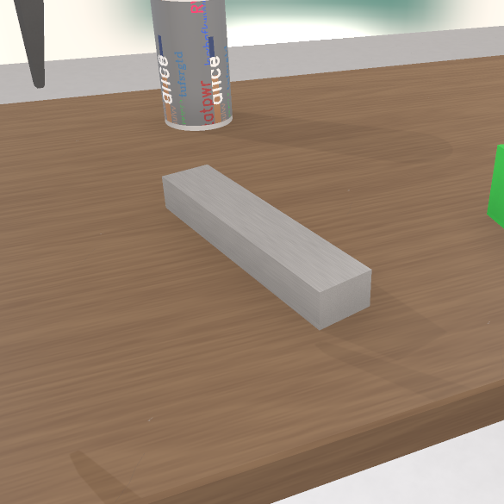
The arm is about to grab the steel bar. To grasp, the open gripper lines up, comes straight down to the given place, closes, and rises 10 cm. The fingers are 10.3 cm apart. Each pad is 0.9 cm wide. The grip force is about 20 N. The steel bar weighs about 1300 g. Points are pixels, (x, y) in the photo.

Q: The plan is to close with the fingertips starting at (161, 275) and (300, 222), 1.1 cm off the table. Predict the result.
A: It's held firmly, and lifts cleanly.
